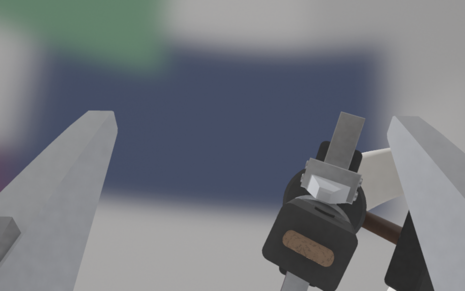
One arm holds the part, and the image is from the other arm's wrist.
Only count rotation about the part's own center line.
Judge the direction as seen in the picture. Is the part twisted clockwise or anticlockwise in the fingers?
Clockwise

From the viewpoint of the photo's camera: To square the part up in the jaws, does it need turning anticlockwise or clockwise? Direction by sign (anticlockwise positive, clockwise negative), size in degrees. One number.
+6

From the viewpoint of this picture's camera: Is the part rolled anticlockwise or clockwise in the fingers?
Clockwise

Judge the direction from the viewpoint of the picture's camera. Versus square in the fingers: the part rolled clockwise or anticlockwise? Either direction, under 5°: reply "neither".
Clockwise
